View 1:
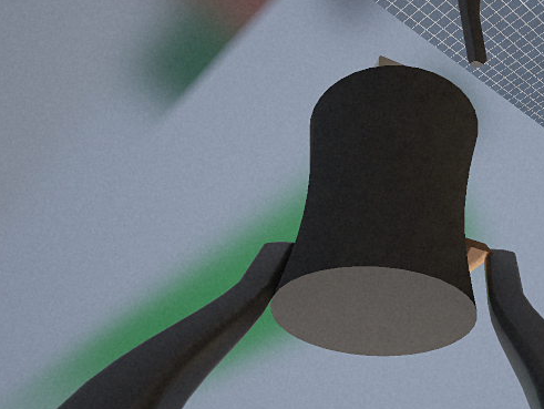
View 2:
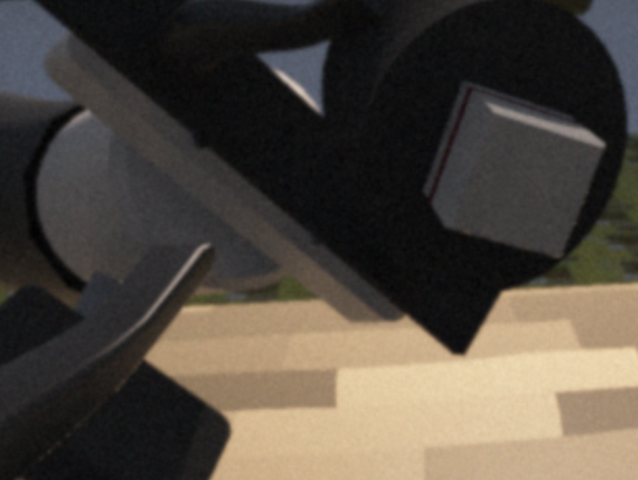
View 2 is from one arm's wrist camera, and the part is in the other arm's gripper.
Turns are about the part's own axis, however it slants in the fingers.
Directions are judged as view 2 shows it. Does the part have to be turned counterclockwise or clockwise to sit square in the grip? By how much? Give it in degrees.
27° clockwise
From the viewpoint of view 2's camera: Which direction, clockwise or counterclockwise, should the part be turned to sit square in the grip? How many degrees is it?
27° clockwise
